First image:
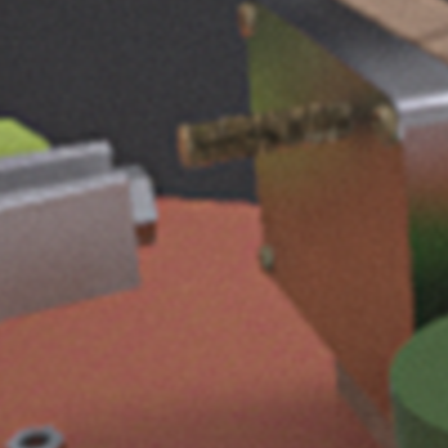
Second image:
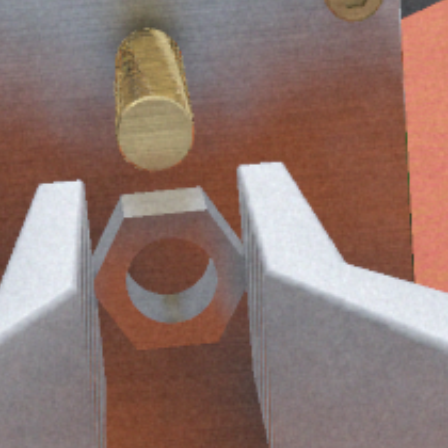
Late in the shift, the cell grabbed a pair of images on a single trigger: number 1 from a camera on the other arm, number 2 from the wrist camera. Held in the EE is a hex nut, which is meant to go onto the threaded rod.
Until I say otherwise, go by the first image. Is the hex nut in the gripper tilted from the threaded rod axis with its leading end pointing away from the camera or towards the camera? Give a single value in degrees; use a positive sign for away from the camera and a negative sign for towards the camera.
2
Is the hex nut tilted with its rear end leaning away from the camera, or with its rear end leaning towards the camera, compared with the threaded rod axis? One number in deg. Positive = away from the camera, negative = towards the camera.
-2
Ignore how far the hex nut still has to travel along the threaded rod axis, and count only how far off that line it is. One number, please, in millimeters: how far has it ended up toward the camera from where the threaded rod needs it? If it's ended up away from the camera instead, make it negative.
-3.3 mm
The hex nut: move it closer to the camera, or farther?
Closer
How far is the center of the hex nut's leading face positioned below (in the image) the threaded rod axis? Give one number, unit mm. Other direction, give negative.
9.0
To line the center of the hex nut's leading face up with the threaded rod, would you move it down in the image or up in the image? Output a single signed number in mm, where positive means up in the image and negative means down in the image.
9.0
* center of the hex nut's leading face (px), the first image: (148, 204)
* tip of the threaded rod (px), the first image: (183, 147)
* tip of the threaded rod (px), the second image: (155, 134)
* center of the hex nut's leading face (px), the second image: (166, 254)
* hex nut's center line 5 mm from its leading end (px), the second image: (170, 273)
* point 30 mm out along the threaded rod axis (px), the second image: (165, 240)
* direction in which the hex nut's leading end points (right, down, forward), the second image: [-0.01, -0.25, 0.97]
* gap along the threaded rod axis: 7.7 mm
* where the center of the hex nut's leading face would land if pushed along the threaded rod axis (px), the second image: (164, 226)
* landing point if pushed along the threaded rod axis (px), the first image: (188, 197)
